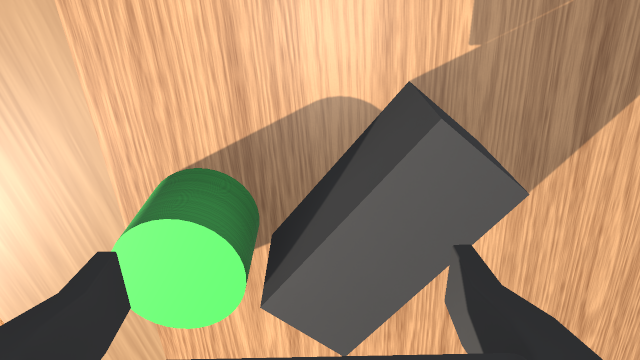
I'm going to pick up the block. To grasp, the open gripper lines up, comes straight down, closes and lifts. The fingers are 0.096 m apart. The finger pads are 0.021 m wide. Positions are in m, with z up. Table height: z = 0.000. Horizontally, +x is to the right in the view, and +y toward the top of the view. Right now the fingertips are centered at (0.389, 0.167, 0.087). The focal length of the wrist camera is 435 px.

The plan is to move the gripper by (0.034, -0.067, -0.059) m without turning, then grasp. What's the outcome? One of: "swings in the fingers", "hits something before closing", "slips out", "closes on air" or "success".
slips out

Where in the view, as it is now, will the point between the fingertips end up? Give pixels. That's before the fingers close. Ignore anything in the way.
(368, 311)

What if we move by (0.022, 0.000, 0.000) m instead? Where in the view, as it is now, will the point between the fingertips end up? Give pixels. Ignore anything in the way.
(360, 277)

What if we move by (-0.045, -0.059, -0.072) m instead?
(209, 282)

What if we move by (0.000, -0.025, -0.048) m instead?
(294, 253)

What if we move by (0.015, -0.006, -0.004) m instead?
(334, 286)
